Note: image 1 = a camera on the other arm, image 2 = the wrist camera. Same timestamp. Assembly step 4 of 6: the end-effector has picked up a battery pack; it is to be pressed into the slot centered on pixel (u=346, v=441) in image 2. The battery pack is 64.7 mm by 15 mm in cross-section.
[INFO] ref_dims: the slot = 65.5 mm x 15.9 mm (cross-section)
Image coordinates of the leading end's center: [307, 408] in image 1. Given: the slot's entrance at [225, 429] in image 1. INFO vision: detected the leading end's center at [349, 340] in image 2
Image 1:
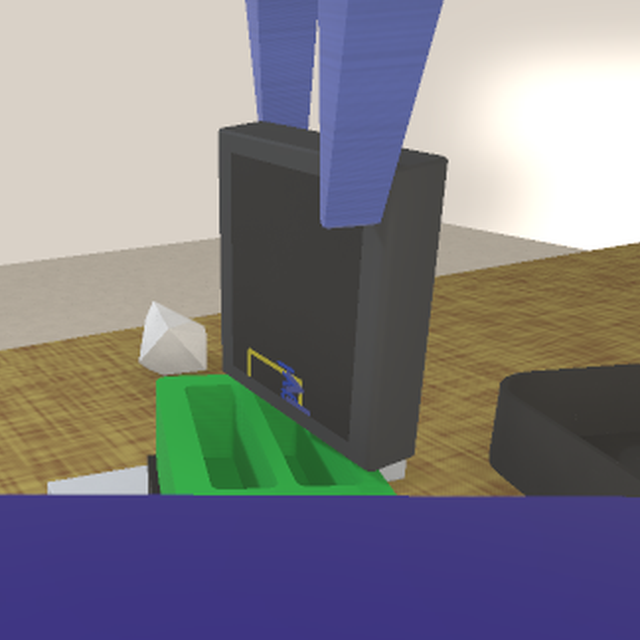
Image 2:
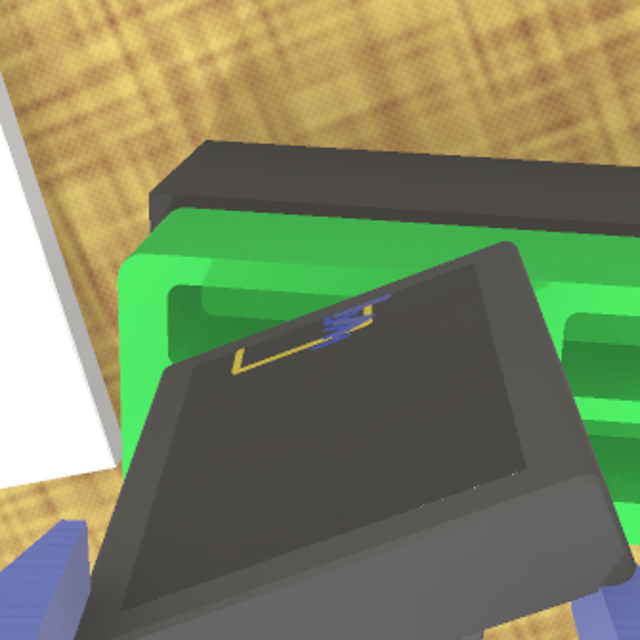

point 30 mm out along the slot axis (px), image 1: [227, 323]
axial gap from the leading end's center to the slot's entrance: 5.4 mm
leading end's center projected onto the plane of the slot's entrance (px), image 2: [352, 328]
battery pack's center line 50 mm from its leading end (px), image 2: [346, 514]
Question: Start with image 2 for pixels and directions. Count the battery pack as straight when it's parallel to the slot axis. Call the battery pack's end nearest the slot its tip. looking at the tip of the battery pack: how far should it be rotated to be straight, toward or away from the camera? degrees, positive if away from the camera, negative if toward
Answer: +2°
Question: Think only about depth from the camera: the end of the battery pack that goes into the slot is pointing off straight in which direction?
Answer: Toward the camera
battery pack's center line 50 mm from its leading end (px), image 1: [314, 226]
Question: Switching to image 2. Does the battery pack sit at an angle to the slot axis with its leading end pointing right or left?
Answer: left
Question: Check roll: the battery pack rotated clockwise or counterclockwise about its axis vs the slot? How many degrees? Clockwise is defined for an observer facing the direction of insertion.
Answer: counterclockwise, 24 deg
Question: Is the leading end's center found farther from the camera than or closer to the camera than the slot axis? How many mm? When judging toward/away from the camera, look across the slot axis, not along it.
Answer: closer, 21.7 mm
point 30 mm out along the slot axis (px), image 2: [325, 534]
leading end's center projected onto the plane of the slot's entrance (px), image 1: [306, 427]
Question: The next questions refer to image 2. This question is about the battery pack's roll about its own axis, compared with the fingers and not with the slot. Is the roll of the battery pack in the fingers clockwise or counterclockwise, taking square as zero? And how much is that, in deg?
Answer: counterclockwise, 24 deg
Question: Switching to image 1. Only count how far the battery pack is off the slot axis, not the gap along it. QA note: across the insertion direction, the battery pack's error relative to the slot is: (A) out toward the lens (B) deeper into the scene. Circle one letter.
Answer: B
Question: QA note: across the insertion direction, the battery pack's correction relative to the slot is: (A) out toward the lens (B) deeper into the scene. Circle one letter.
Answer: A
